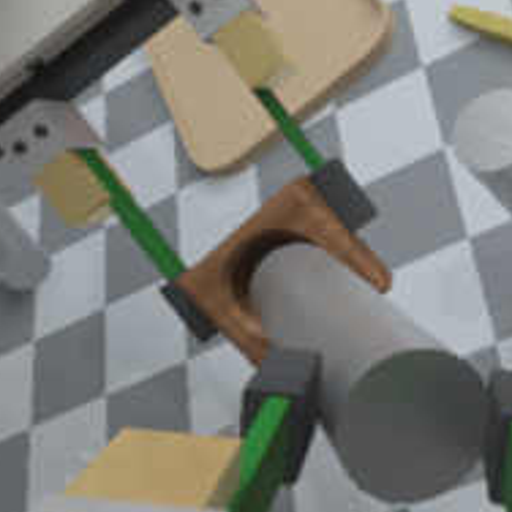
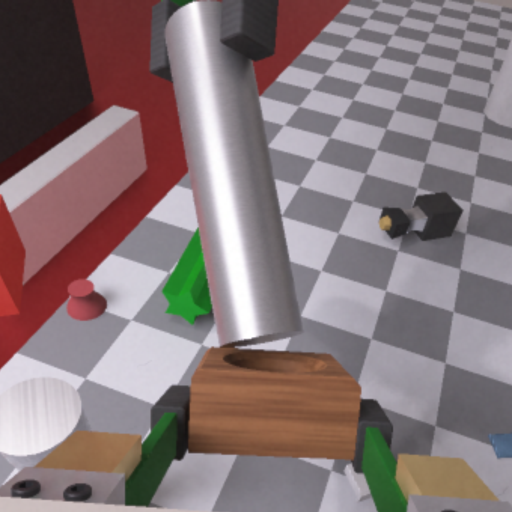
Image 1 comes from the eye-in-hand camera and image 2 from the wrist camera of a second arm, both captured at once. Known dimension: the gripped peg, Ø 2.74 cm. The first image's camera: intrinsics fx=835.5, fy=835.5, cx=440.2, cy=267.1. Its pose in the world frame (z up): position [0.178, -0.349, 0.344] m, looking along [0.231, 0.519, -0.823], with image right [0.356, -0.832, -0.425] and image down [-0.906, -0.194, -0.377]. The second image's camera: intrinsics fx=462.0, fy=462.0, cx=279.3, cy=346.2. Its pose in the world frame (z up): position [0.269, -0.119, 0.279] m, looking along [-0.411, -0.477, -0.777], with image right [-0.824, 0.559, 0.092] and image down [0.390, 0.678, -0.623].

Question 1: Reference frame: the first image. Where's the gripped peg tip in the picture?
[299, 291]

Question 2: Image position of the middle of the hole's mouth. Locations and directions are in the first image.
[279, 284]

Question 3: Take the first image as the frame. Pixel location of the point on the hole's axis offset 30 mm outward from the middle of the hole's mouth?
[257, 307]

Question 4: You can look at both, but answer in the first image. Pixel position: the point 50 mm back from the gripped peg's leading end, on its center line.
[340, 338]

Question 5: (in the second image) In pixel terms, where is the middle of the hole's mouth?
[275, 361]

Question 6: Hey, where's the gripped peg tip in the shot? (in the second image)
[261, 339]

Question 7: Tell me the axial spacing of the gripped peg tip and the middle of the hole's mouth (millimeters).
5.7 mm

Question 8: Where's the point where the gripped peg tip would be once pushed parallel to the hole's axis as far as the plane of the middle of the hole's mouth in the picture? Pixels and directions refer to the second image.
[260, 357]

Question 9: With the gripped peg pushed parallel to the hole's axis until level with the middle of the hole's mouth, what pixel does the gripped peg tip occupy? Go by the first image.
[302, 287]

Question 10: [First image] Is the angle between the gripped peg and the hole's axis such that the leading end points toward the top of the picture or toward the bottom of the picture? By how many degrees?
Up, 2°

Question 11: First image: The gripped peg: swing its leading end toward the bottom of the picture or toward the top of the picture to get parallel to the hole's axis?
Down

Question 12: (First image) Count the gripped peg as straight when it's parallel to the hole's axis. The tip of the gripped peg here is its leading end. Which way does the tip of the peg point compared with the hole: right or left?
Left

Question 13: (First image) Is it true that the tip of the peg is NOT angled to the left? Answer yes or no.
no

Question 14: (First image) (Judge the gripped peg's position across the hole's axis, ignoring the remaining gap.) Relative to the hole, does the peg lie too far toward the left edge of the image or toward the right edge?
It lies too far toward the right edge.

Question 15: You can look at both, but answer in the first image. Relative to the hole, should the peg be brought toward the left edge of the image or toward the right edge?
It should be brought toward the left edge.

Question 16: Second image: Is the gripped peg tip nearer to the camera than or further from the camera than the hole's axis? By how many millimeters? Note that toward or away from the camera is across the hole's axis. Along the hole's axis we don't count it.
Further, 4.8 mm

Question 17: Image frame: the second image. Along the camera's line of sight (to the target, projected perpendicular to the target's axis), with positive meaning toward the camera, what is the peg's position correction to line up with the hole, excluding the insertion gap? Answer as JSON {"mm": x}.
{"mm": 4.8}
